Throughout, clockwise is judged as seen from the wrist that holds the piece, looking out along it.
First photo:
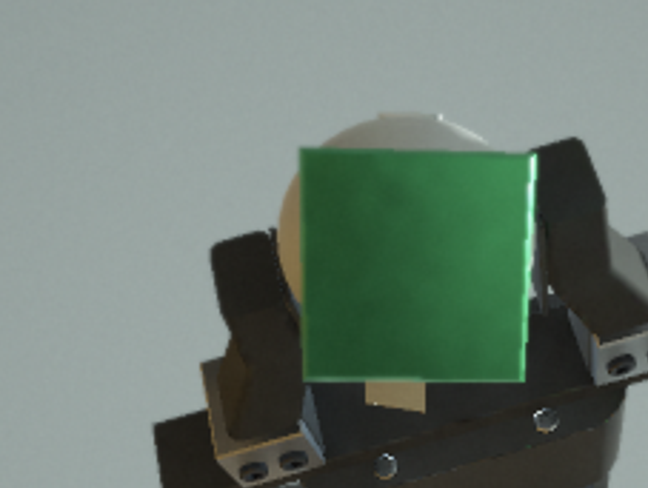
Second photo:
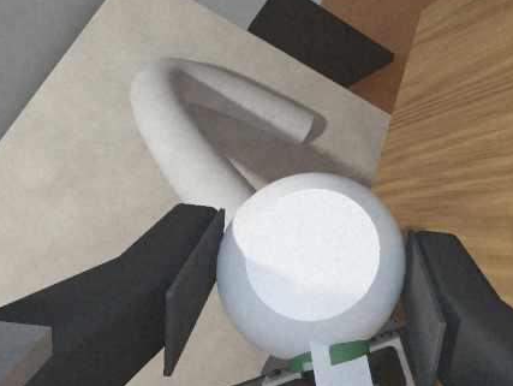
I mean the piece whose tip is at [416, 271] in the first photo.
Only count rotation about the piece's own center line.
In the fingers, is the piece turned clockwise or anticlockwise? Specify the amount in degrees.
17° anticlockwise
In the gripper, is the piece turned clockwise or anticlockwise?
anticlockwise
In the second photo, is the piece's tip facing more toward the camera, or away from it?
away
